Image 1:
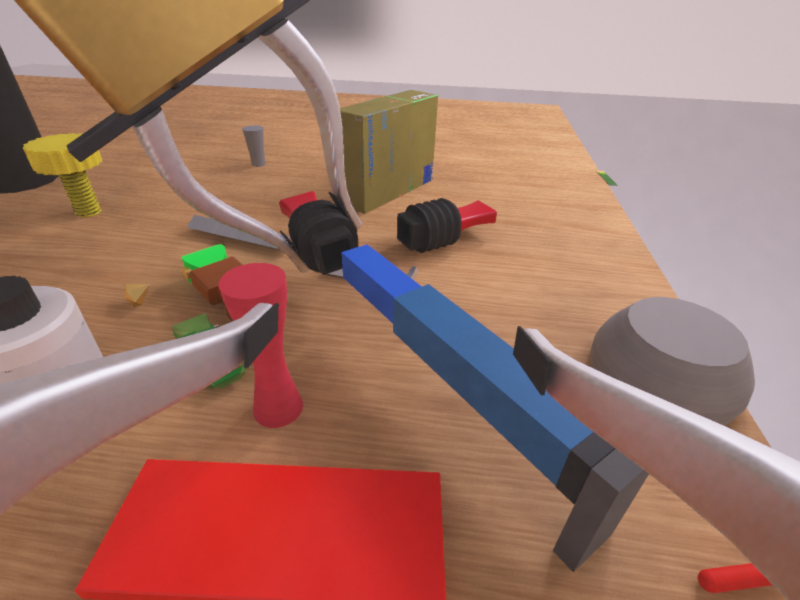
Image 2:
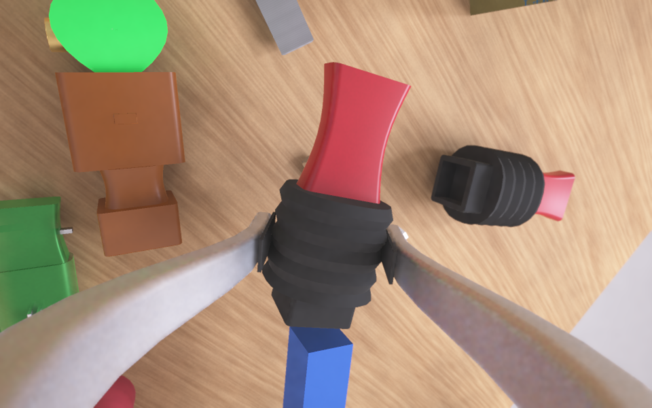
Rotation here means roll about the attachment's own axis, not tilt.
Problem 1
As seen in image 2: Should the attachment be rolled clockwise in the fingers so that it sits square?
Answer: yes
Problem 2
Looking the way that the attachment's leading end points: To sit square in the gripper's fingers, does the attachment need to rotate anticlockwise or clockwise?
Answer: clockwise
